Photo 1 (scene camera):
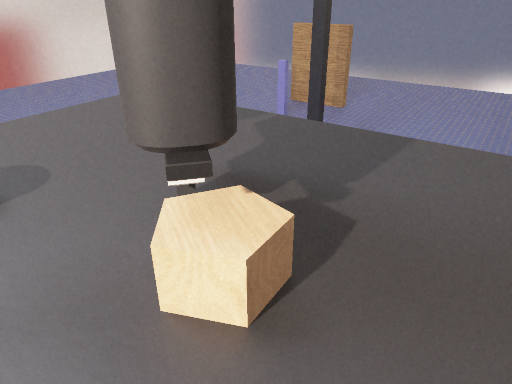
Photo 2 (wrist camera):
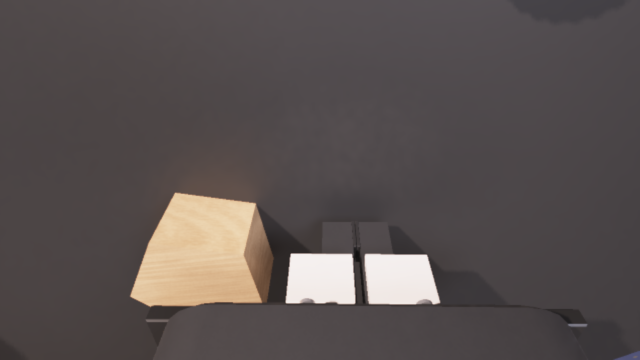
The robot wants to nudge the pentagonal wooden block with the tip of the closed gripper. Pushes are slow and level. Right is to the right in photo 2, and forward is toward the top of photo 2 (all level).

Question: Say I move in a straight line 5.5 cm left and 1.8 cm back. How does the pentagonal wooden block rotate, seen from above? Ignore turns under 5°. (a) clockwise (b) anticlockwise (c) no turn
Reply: a
